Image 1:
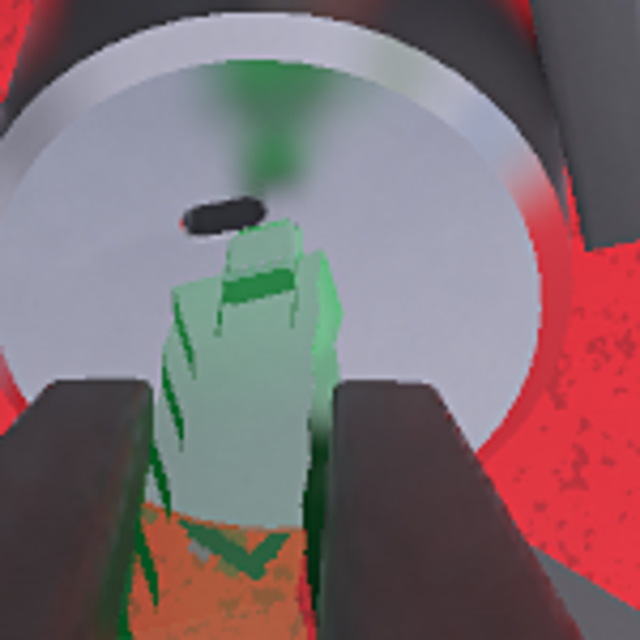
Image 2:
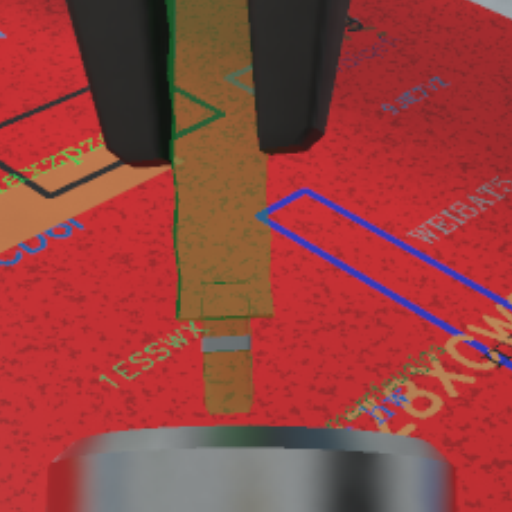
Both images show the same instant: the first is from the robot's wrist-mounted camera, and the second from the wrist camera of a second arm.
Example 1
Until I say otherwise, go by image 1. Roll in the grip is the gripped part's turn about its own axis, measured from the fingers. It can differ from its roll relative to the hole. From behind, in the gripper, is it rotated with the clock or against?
against
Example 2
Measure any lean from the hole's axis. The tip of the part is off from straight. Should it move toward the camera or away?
toward
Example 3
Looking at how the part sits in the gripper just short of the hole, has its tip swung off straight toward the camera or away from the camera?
Its tip has swung 8° away from the camera.
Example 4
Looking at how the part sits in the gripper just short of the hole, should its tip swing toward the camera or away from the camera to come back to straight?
Its tip should swing 8° toward the camera.
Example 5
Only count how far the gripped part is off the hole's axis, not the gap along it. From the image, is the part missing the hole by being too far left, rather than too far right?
No
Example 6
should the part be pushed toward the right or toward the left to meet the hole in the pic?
toward the left
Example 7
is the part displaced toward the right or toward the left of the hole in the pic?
toward the right
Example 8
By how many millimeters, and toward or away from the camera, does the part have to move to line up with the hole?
0.9 mm away from the camera.
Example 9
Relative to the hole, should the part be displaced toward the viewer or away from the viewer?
Away from the viewer
